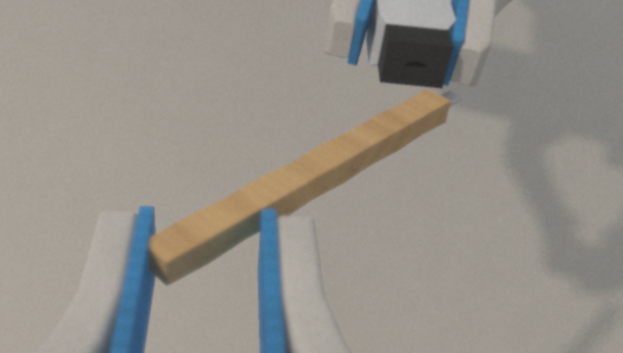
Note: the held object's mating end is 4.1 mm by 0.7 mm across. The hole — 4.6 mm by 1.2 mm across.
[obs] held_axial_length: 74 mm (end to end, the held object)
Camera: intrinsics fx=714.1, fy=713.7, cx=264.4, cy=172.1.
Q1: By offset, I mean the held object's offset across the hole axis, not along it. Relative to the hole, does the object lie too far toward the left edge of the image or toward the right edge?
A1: It lies too far toward the right edge.
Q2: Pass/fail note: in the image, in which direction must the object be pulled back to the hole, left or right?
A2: Left
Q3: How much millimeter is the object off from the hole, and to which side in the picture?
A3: 6 mm to the right
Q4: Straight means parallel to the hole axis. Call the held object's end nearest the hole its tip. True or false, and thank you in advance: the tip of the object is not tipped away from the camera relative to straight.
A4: False
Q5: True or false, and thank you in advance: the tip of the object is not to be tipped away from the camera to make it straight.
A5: True
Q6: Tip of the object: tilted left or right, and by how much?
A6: Right by 38.5°
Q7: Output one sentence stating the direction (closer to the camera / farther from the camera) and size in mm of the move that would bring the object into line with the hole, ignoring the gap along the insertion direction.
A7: Move it 6 mm closer to the camera.
